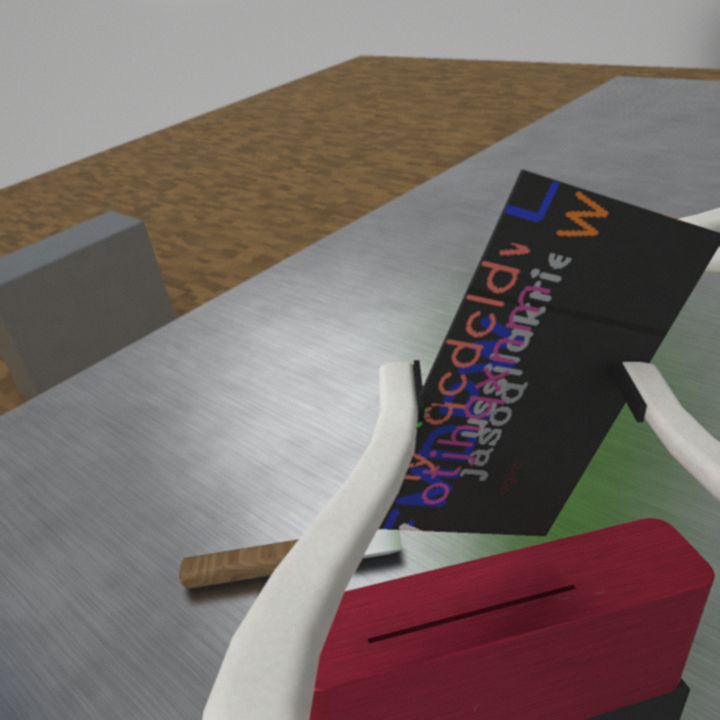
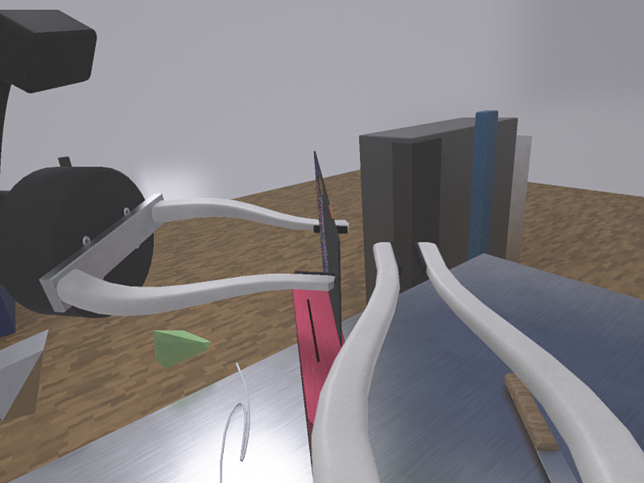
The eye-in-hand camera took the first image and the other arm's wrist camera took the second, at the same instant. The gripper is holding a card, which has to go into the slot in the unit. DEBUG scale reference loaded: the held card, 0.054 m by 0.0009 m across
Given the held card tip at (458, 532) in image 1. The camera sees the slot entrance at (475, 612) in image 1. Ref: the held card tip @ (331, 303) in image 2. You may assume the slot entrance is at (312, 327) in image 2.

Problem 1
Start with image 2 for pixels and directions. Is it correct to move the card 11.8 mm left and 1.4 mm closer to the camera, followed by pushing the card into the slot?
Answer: Not yet. Tilt the card's back end 20 degrees farther from the camera, pivoting on its tip. Then make that move, and slide it straight in.
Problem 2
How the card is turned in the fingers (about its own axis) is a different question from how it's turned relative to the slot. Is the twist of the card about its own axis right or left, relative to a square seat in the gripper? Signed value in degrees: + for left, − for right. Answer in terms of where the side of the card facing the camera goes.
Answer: -20
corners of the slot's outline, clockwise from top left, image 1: (370, 637), (570, 585), (573, 589), (372, 642)
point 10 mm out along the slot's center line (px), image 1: (478, 583)
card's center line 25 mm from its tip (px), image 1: (501, 451)
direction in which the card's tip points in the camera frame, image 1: [-0.34, 0.84, 0.42]
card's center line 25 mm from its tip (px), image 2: (330, 277)
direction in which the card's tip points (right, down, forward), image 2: [0.05, 0.65, 0.76]
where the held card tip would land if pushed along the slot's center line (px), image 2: (332, 324)
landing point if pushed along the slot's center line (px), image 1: (454, 577)
